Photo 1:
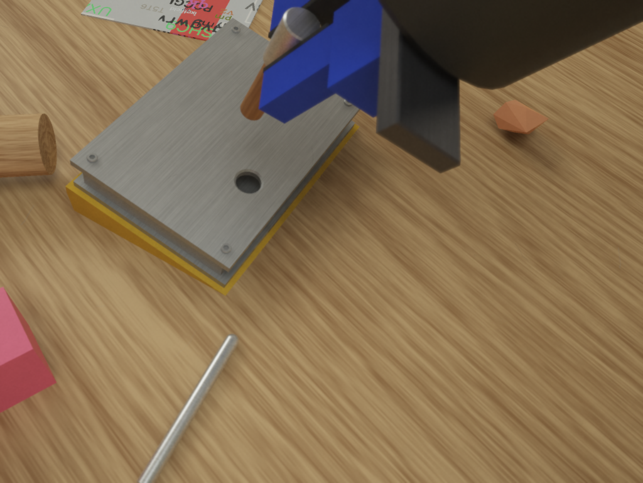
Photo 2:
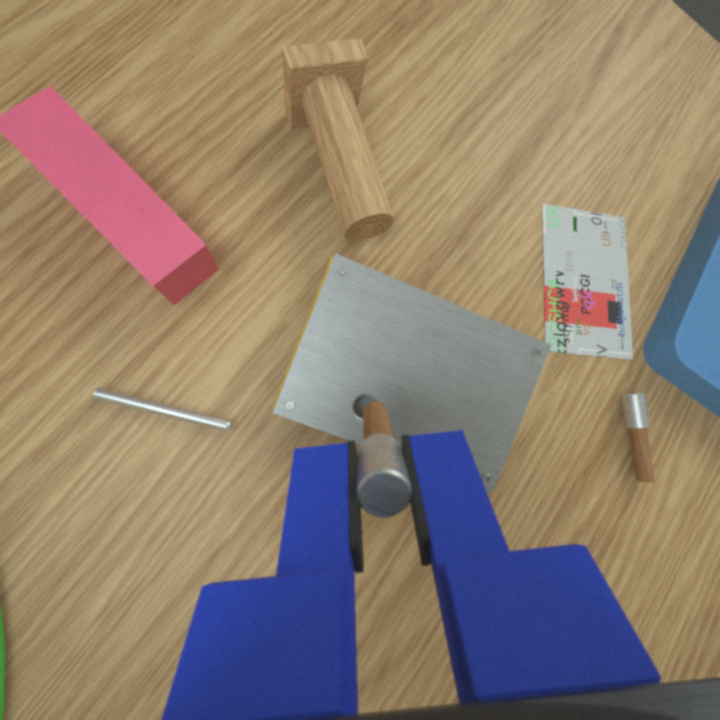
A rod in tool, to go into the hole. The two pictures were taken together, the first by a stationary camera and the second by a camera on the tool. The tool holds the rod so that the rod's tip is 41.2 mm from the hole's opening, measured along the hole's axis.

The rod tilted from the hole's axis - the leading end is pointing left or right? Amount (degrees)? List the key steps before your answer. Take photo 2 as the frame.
Leading end at x=375, y=412
30 mm back along its center line: x=380, y=458
If it were straight, that would be at x=391, y=435
The difference has a component of 10.8 px left
At about 4.15 px/mm, that's 10.8 / 4.15 = 2.6 mm
Its rear end leans asin(2.6 / 30) = 5° that way, so its leading end points right
Answer: right, 5°
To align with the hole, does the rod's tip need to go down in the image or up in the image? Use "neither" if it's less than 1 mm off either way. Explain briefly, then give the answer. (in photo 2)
Leading end at x=375, y=412, hole at x=364, y=407
Gap along the axis ≈ 41.2 mm
Pushed straight in, it lands at x=362, y=395
Its miss has a component of 11.9 px up in the image
Scale that way ≈ 2.34 px/mm
Offset = 11.9 / 2.34 = 5.1 mm
Answer: down
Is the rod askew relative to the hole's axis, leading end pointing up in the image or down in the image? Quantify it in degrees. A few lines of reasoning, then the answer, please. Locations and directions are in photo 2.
Leading end at x=375, y=412
30 mm back along its center line: x=380, y=458
If it were straight, that would be at x=391, y=435
The difference has a component of 23.2 px down in the image
At about 4.15 px/mm, that's 23.2 / 4.15 = 5.6 mm
Its rear end leans asin(5.6 / 30) = 11° that way, so its leading end points up in the image
Answer: up, 11°
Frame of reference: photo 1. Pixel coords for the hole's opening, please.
x=248, y=181
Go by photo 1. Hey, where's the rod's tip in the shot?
x=251, y=110
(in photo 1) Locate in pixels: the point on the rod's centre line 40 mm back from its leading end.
x=295, y=35
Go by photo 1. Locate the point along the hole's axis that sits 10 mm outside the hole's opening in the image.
x=252, y=166
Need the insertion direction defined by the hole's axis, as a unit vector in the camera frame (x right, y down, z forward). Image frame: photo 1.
[-0.24, 0.47, 0.85]
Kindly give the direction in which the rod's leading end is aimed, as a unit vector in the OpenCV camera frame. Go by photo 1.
[-0.40, 0.34, 0.85]
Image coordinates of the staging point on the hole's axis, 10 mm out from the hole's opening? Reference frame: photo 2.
x=367, y=411
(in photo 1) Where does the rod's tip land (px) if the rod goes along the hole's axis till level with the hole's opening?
x=235, y=179
